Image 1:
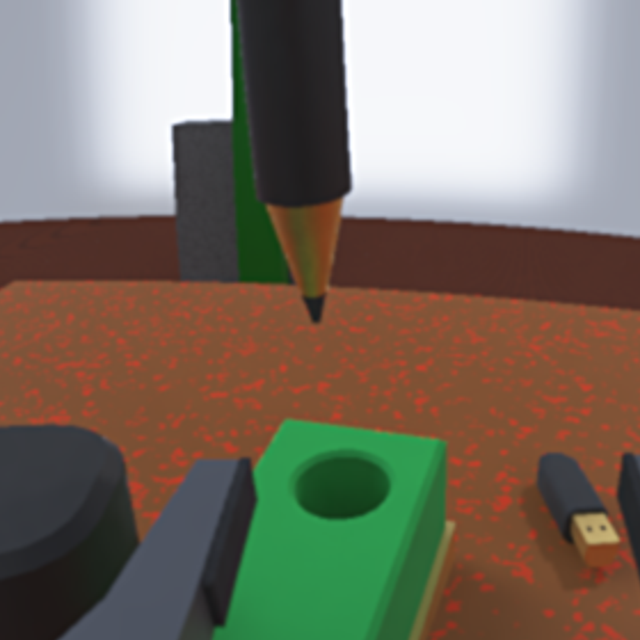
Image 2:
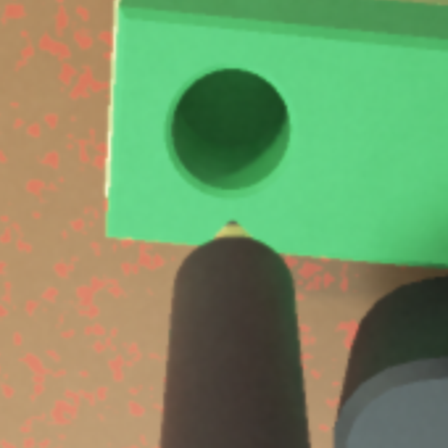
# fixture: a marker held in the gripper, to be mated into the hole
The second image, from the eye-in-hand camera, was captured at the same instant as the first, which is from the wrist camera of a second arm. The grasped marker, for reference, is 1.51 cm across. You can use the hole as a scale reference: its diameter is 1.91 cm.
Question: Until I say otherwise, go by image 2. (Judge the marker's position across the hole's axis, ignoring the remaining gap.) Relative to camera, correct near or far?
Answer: Near

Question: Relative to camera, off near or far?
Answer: Far

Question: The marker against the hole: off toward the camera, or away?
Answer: away
